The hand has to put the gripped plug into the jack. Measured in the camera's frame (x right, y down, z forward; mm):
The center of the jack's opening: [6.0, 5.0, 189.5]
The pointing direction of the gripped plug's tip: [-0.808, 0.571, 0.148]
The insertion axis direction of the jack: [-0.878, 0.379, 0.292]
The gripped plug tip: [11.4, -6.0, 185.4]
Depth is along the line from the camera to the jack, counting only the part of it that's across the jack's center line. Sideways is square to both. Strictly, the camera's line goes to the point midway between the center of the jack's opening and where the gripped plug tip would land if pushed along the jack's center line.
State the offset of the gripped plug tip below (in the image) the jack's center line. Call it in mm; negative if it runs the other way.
-8

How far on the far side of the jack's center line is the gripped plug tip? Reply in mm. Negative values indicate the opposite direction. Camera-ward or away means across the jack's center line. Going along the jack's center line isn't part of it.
-1

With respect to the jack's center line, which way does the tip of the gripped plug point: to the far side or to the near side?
near side

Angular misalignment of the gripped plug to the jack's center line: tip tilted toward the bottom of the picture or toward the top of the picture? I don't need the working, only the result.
down
